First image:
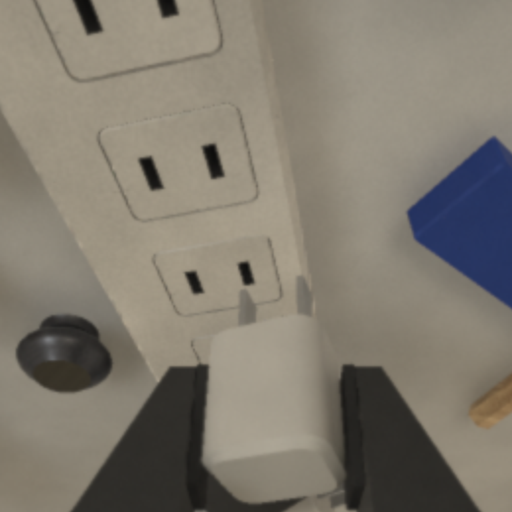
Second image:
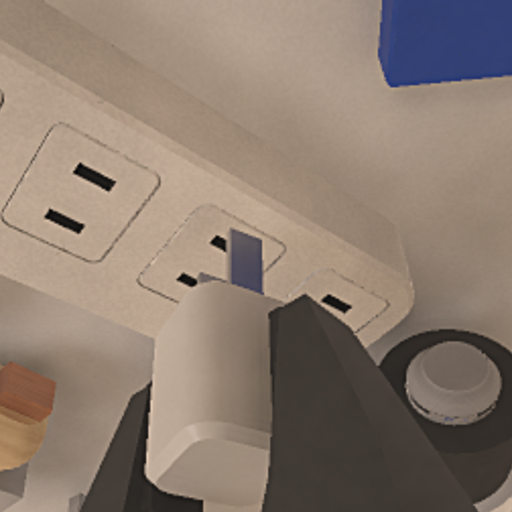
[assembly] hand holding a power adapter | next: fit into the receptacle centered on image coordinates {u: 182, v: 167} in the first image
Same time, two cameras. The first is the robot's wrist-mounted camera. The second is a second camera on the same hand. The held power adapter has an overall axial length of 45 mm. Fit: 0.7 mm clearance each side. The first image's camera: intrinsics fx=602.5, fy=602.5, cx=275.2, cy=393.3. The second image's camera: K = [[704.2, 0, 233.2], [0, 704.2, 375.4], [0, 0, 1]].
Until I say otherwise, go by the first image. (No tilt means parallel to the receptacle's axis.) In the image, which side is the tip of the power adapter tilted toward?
Right

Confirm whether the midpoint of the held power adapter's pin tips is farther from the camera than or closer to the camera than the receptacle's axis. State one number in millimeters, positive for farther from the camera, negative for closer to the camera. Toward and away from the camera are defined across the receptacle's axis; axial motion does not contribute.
21.6

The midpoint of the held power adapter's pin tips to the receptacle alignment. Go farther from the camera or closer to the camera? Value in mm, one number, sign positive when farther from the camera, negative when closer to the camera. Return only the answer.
-21.6

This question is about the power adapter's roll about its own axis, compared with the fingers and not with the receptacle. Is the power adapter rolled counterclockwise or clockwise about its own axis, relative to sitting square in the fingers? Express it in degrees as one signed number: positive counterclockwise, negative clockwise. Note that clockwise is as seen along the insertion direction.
19

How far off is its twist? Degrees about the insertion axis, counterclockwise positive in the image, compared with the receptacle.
+9

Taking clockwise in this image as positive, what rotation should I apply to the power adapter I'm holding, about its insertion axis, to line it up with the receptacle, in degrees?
+9°

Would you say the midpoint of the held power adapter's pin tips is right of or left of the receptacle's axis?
right

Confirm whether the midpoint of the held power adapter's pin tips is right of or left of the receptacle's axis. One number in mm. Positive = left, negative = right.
-18.5
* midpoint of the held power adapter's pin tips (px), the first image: [275, 291]
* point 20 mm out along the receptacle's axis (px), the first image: [179, 235]
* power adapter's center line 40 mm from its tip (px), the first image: [275, 453]
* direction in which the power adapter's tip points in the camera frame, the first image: [0.00, -0.83, 0.56]
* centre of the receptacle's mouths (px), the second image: [79, 200]
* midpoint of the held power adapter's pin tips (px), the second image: [228, 257]
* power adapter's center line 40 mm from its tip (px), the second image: [227, 447]
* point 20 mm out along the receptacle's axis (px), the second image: [68, 273]
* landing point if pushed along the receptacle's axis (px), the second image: [226, 212]
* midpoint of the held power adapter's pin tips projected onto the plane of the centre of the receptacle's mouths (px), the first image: [272, 250]
